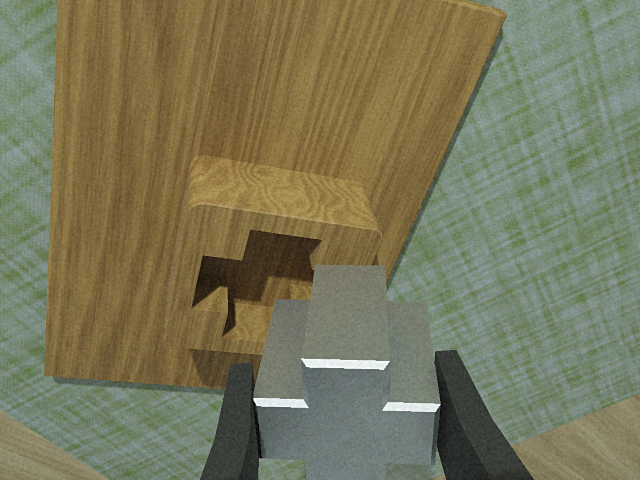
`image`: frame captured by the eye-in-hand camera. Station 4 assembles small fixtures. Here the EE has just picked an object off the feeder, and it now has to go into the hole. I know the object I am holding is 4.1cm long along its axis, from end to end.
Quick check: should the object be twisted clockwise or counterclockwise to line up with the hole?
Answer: clockwise

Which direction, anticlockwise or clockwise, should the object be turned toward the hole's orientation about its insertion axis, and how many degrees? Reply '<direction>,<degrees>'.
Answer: clockwise,17

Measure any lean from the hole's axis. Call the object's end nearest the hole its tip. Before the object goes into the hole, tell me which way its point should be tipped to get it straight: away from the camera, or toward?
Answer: Toward

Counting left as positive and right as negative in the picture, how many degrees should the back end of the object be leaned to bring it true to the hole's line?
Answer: -10°

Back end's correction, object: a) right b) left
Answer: a

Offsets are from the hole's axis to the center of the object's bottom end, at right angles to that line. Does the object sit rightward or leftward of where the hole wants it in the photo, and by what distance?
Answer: Rightward, 21 mm

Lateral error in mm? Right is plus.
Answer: 21 mm
